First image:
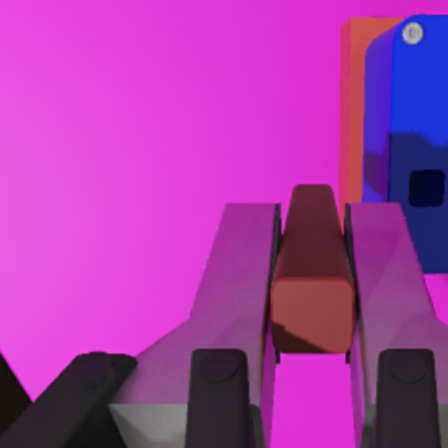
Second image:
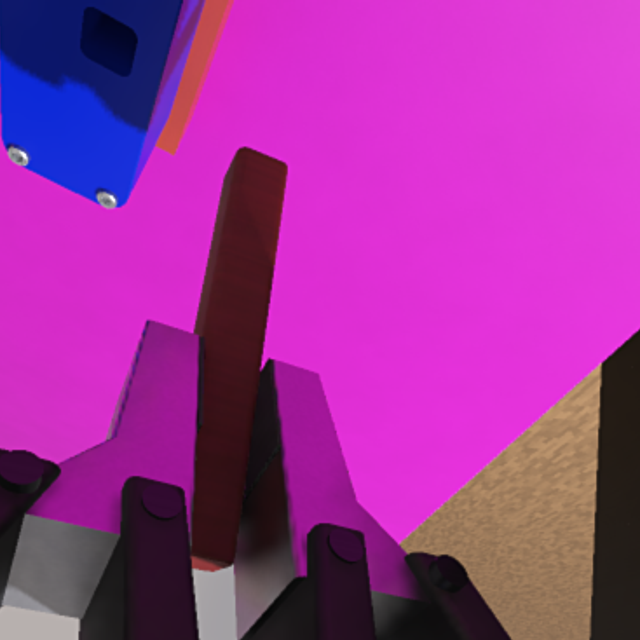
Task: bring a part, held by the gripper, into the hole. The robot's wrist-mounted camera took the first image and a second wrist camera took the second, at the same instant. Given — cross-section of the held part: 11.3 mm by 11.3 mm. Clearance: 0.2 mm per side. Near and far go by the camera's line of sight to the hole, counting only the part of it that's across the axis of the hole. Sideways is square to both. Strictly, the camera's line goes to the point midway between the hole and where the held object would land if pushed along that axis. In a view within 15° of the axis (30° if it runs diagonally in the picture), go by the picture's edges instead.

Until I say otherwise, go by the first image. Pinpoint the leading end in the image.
(312, 204)
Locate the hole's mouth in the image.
(426, 188)
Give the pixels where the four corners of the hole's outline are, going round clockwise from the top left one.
(409, 170), (445, 169), (443, 206), (407, 207)
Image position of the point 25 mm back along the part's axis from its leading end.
(312, 224)
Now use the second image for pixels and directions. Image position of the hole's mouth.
(108, 43)
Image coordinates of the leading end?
(255, 173)
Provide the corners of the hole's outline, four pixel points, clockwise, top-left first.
(84, 1), (139, 32), (129, 80), (78, 53)
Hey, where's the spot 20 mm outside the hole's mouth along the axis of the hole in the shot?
(70, 106)
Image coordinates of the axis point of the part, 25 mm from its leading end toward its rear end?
(239, 268)
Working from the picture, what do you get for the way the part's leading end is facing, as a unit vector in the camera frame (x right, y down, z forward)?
[0.15, -0.90, 0.40]
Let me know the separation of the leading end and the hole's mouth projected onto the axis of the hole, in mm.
15
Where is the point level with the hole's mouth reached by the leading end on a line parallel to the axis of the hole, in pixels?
(273, 125)
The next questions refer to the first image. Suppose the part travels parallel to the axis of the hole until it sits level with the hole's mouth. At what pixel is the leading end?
(305, 197)
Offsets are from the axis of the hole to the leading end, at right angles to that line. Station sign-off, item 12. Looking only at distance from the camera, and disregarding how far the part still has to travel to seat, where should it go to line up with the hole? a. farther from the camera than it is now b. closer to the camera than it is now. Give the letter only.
a
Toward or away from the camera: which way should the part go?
Away from the camera
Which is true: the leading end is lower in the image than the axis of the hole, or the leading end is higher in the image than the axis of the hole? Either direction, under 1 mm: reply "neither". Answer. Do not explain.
lower
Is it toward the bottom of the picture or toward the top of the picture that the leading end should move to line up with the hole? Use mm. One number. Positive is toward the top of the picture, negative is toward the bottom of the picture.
+19
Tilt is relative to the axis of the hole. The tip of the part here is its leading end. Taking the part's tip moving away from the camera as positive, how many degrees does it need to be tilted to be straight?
-6°
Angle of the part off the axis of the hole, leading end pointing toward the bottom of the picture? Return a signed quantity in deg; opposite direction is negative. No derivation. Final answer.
-6
